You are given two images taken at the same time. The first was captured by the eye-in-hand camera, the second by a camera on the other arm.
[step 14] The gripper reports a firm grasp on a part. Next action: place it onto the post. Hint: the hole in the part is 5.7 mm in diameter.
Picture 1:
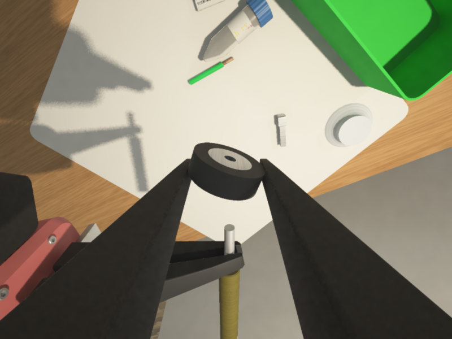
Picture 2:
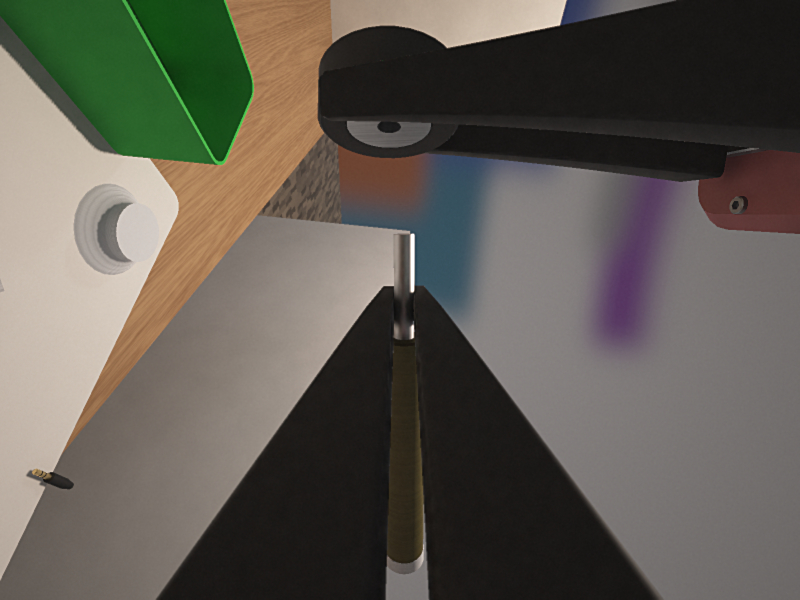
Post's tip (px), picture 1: [229, 227]
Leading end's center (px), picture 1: [222, 180]
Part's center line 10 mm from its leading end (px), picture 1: [229, 161]
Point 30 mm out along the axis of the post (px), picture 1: [229, 175]
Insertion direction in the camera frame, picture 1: [0.00, 0.90, 0.43]
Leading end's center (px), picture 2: [389, 126]
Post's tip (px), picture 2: [403, 234]
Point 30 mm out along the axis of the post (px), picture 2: [403, 111]
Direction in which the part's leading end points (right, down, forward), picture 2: [0.00, 0.99, -0.10]
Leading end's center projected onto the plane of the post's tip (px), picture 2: [389, 234]
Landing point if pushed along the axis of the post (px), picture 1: [222, 223]
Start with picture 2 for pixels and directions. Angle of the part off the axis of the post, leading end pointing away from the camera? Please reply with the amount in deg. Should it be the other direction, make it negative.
-19
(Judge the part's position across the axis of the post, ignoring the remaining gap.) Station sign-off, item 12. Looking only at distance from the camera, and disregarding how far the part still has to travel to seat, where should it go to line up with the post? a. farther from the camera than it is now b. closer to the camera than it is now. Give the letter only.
a
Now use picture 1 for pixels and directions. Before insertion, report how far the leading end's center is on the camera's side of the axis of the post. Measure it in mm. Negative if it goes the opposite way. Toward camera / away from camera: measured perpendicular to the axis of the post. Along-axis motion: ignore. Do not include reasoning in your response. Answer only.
-3
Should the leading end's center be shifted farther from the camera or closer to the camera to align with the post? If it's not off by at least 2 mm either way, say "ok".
Closer
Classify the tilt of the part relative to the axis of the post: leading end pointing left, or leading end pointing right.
Left
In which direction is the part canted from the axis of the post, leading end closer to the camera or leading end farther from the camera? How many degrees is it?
1° closer
